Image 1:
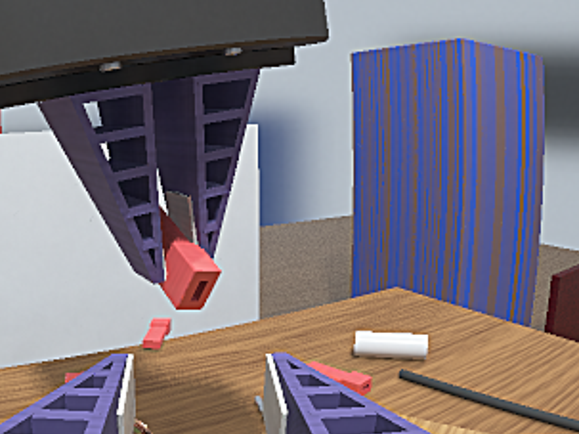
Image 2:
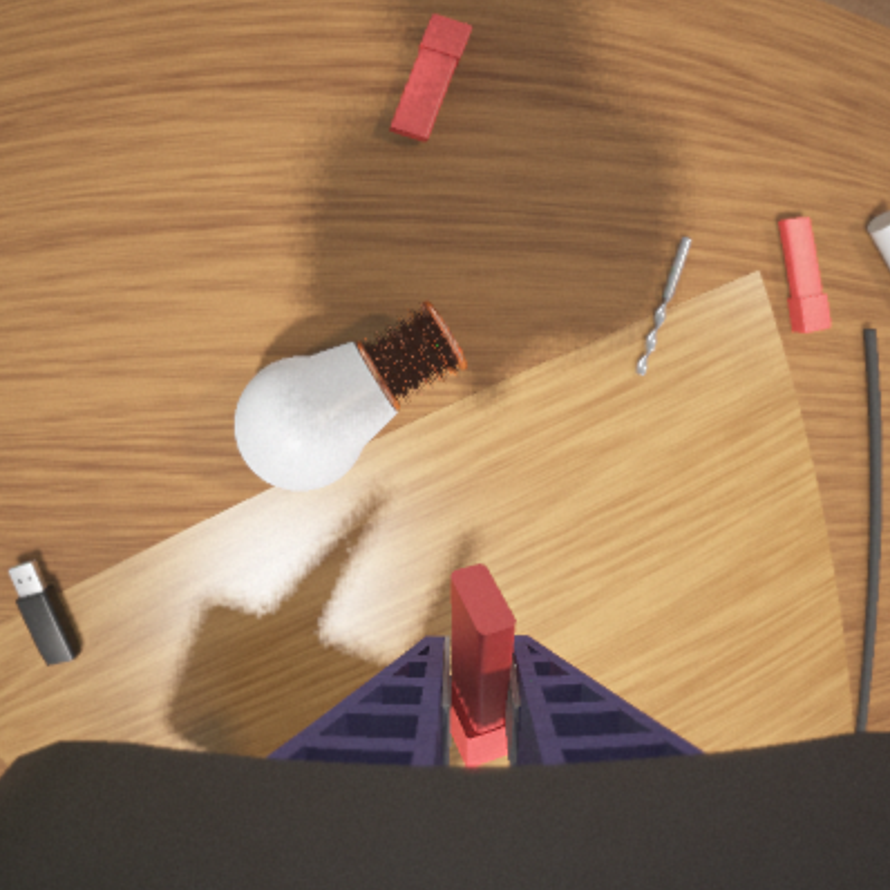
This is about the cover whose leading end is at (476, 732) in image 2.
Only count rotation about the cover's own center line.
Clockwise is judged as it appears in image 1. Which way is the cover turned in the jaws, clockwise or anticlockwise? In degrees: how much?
clockwise, 21°

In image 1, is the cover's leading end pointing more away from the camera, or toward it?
toward

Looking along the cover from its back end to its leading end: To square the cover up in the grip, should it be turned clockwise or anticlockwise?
clockwise
